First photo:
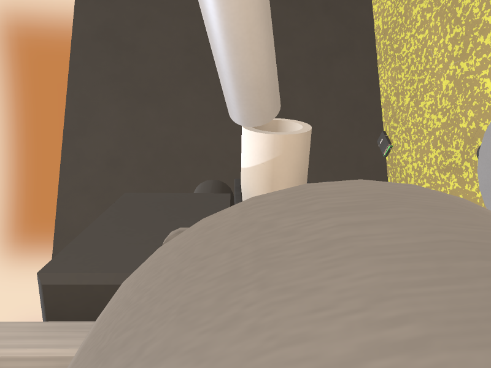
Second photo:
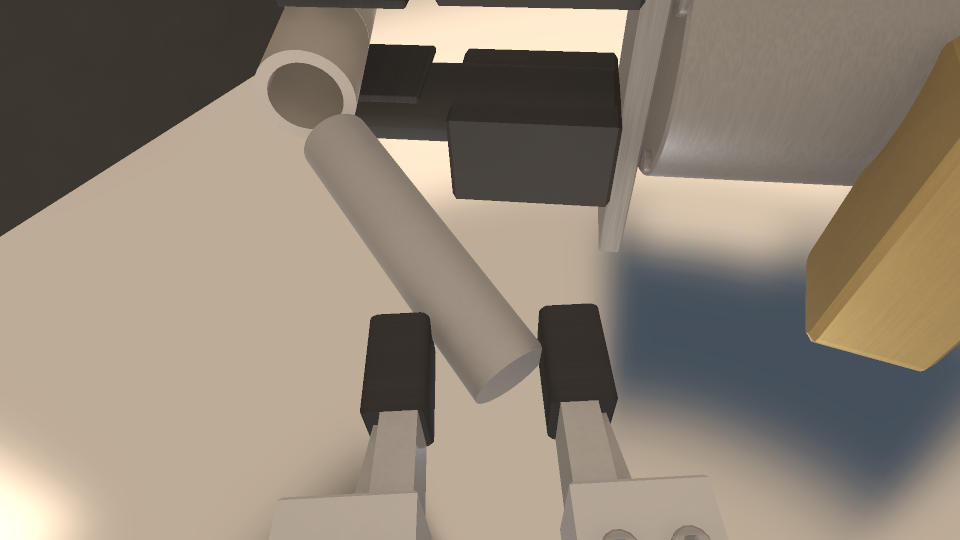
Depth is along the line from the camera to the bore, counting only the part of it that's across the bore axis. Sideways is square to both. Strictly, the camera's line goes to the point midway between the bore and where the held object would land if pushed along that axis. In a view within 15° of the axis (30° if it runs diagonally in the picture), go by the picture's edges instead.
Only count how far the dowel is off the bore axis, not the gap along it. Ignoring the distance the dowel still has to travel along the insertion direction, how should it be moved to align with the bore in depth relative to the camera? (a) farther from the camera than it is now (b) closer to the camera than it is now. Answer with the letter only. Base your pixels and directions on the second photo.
b
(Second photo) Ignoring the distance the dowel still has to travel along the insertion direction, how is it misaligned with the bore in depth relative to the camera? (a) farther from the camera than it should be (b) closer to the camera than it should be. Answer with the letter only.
a
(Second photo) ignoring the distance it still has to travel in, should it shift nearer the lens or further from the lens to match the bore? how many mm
nearer the lens, 3.7 mm
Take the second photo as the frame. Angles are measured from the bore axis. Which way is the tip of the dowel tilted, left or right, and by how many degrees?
Left, 34.5 degrees
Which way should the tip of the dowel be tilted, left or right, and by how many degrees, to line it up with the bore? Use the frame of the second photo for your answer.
Right, 34.5 degrees
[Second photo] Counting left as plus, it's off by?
-7.8 mm
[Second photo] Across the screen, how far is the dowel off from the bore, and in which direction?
7.8 mm to the right
